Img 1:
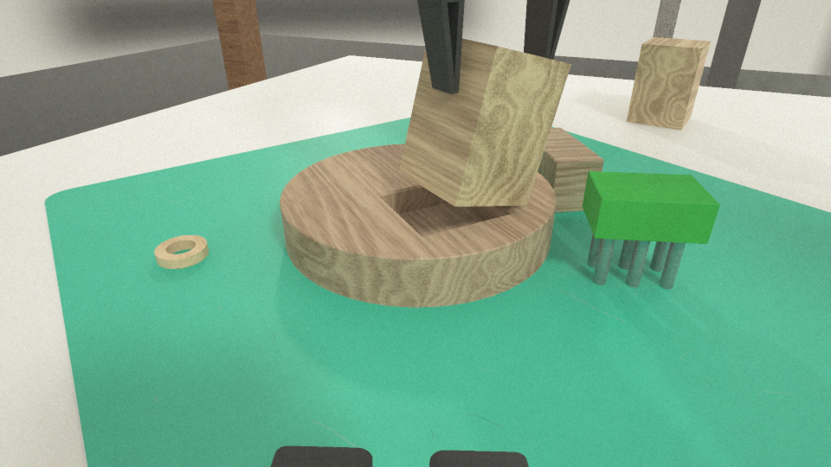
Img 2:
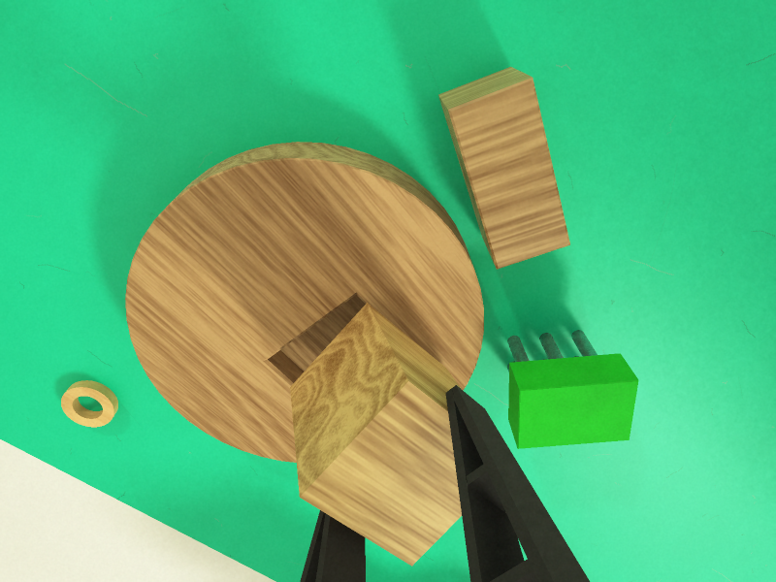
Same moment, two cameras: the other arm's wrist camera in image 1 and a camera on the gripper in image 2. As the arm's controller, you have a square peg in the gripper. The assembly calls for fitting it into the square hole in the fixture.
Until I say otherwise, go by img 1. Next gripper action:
Swing the square peg's tail end 12° left and 8° towards the camera, pivoting on its leading end. Twist it 7° clockwise, as seen from its tail end. Shift the square peg 7.2 mm left. Then slide it straight in.
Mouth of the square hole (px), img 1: (443, 203)
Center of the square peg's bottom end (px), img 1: (462, 188)
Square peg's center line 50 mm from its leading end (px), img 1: (496, 58)
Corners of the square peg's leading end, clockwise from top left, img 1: (399, 172), (467, 174), (526, 205), (455, 206)
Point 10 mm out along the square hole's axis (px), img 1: (443, 180)
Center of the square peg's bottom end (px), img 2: (370, 377)
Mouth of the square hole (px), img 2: (349, 367)
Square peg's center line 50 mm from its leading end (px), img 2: (406, 469)
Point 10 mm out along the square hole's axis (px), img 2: (348, 385)
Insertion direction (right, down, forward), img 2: [-0.01, -0.47, 0.88]
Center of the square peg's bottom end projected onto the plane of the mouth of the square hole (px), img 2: (370, 365)
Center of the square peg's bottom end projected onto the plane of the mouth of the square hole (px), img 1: (461, 203)
